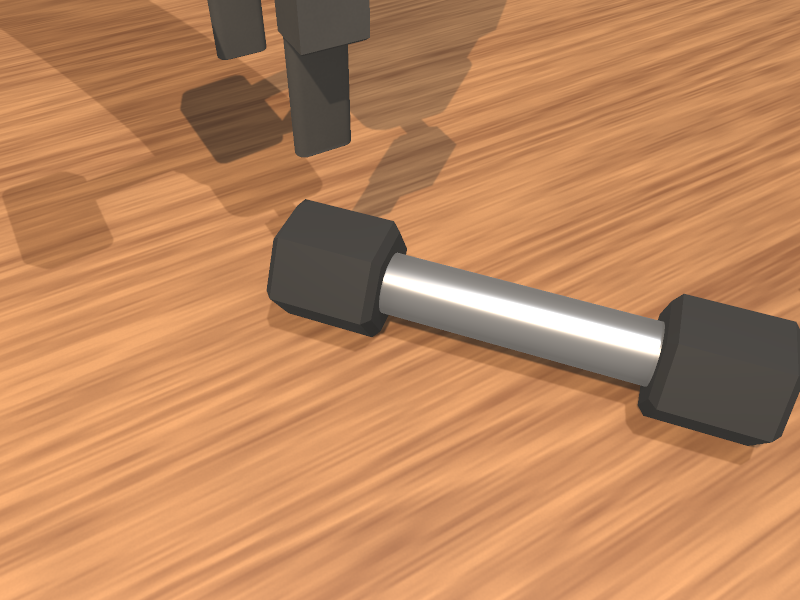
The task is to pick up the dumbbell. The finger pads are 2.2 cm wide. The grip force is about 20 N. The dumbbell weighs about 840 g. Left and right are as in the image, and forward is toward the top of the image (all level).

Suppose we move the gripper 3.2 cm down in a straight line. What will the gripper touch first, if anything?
The dumbbell
